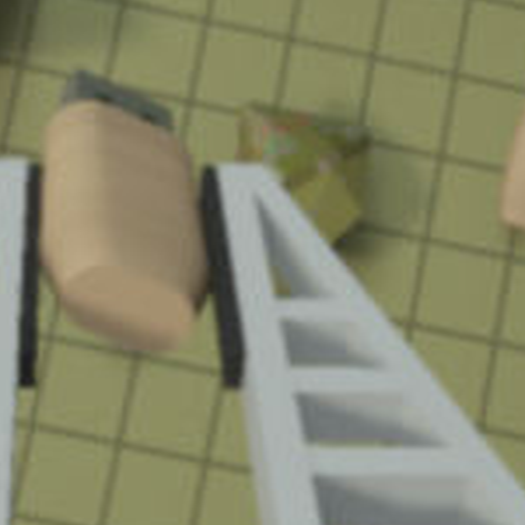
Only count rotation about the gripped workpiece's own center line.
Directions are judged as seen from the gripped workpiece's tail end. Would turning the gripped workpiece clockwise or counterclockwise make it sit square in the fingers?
Counterclockwise
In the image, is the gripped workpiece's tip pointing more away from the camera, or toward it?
Away
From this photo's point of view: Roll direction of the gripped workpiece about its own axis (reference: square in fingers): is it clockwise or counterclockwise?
Clockwise
